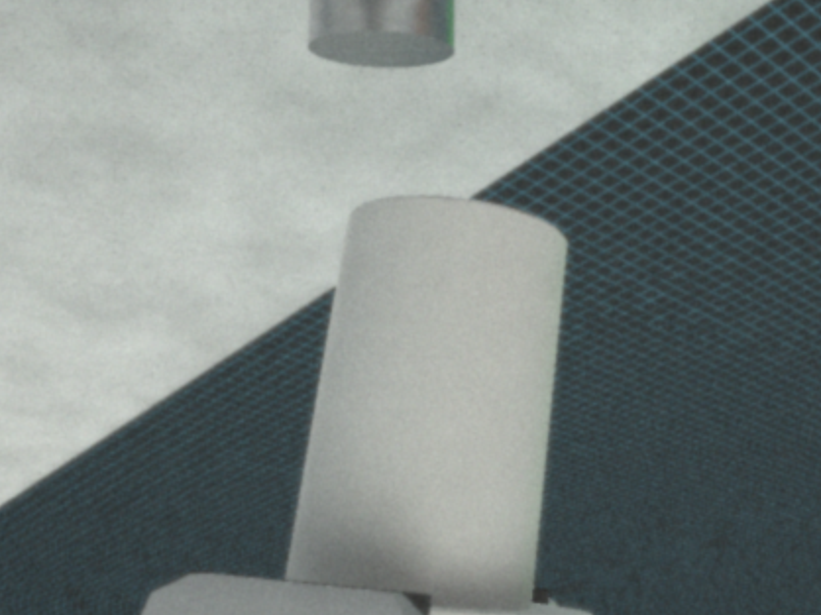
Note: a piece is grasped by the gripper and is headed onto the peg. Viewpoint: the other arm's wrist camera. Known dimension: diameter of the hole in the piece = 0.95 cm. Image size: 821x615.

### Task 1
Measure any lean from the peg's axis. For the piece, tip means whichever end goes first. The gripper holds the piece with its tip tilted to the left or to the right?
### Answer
The tip is tilted to the right.
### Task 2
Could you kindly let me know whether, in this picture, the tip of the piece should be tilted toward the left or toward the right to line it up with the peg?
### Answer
The tip should be tilted toward the left.
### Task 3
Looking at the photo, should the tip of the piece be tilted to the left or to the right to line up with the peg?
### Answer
To the left.
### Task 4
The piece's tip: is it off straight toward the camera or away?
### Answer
Away, by 11°.
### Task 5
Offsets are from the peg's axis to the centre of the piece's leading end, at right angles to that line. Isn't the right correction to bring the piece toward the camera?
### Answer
Yes
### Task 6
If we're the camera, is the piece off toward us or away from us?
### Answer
away from us
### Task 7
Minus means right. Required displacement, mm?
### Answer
5.1 mm
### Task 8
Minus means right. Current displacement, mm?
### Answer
-5.1 mm
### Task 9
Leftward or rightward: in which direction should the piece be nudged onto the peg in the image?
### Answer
Leftward
